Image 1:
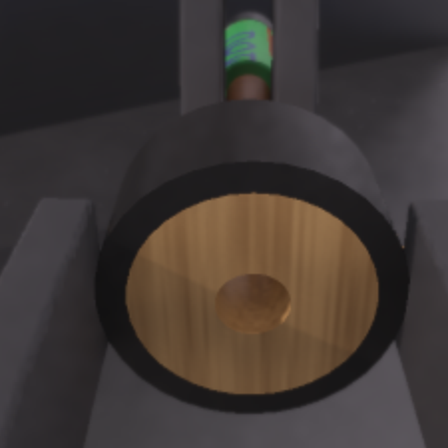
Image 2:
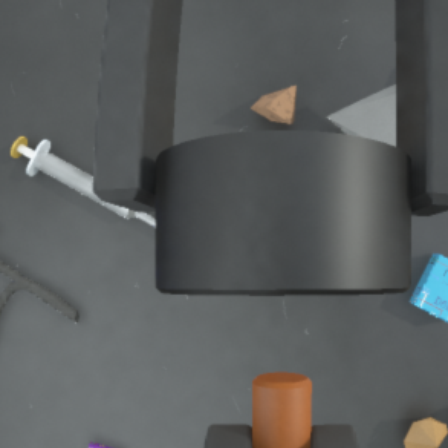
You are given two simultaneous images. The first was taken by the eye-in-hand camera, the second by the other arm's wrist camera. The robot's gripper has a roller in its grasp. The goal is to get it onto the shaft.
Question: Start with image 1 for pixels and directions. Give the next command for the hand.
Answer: Move the roller 4 mm closer to the camera. Then push it straight on.
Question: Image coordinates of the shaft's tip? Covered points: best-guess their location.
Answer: (249, 162)
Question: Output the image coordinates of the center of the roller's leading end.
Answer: (249, 222)
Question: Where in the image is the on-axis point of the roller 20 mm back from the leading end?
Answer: (252, 300)
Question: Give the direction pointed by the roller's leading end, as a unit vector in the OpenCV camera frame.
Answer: [-0.08, -0.37, 0.93]
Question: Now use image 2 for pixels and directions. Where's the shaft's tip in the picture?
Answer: (281, 377)
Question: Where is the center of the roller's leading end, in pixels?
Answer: (283, 289)
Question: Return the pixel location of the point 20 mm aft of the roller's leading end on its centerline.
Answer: (283, 167)
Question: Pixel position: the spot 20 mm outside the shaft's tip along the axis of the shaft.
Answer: (283, 250)
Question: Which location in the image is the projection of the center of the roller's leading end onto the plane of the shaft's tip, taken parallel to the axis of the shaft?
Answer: (282, 372)
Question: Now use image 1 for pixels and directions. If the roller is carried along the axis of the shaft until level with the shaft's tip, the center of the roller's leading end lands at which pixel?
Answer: (248, 182)
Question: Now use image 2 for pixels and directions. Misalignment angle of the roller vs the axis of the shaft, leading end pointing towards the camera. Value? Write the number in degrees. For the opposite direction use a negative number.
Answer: 1
